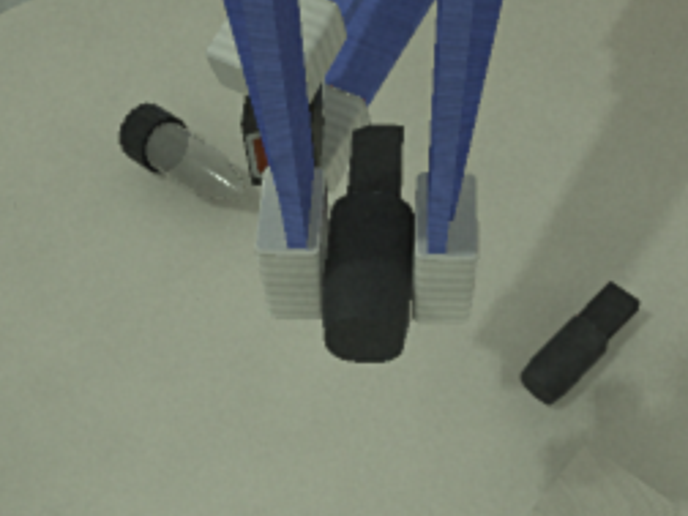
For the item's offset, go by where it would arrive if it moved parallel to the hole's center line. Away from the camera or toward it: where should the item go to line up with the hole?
Away from it
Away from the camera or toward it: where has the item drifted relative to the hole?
Toward it
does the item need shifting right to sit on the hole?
no
